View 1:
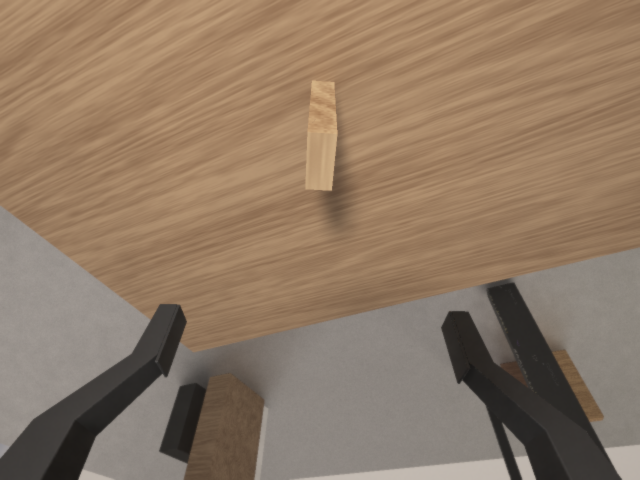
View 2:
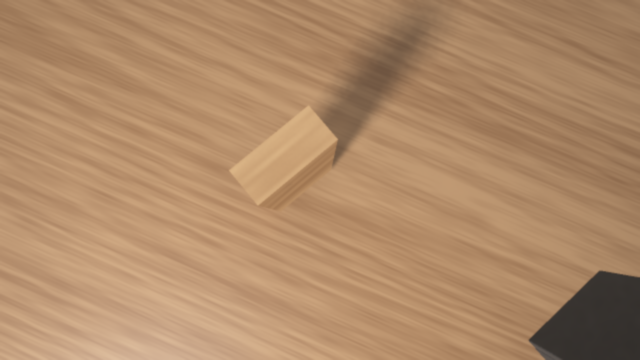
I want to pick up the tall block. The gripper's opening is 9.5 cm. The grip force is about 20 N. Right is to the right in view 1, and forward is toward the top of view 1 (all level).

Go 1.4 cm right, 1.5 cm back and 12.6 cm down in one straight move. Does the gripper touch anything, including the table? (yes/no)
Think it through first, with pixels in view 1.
Path of the gripper's tip: [314, 316] to [339, 170]
Height above the table: 18.2 cm to 5.6 cm
Nothing is in the way.
Answer: no
